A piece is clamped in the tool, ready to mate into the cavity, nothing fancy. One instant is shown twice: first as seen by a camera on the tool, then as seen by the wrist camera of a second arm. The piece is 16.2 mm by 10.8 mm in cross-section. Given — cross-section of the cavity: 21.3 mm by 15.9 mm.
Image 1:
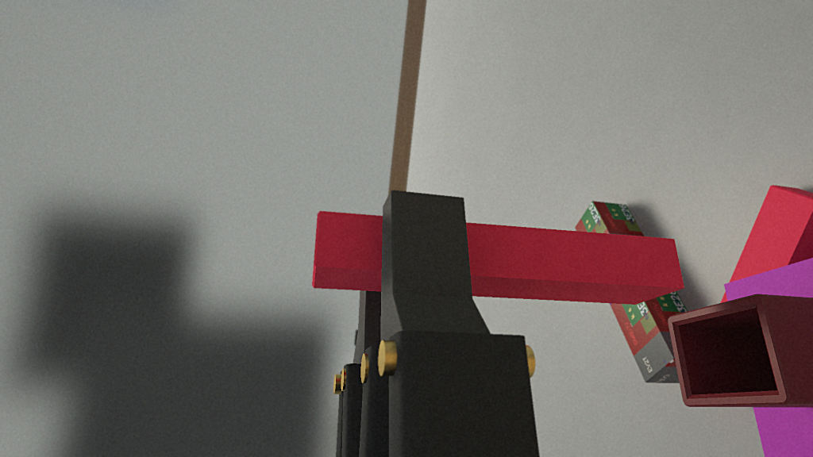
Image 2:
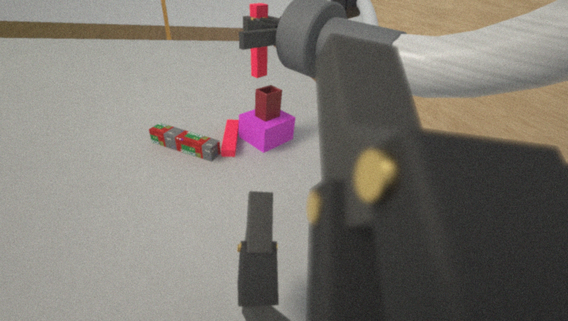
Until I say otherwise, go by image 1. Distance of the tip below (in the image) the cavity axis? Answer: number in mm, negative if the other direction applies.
-17
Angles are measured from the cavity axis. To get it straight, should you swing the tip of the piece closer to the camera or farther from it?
farther
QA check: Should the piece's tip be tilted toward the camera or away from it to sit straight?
The tip should be tilted 3° away from the camera.
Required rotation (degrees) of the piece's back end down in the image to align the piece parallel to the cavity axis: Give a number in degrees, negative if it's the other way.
0
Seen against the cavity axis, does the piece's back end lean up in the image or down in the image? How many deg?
0 degrees
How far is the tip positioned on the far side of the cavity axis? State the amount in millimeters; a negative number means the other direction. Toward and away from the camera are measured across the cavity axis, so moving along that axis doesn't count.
5
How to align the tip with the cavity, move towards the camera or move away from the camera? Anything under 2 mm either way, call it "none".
Towards
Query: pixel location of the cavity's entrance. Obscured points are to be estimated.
[718, 354]
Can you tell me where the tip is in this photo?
[655, 273]
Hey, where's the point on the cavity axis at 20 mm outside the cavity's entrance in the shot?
[638, 351]
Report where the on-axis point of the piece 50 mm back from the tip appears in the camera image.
[439, 259]
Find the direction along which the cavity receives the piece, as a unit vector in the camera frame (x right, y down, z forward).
[0.97, 0.09, 0.22]
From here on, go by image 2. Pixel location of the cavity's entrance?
[269, 89]
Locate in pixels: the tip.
[259, 75]
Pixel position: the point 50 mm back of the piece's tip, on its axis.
[259, 30]
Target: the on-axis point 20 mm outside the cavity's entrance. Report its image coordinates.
[269, 72]
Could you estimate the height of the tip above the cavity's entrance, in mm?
12 mm
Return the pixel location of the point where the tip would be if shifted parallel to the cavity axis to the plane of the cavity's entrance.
[258, 85]
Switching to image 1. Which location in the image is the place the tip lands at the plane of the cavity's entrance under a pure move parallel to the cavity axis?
[699, 276]
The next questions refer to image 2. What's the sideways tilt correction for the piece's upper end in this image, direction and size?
Right, 2°
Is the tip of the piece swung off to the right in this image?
Yes.
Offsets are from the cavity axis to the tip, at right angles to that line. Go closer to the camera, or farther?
Closer.
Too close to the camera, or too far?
Too far.
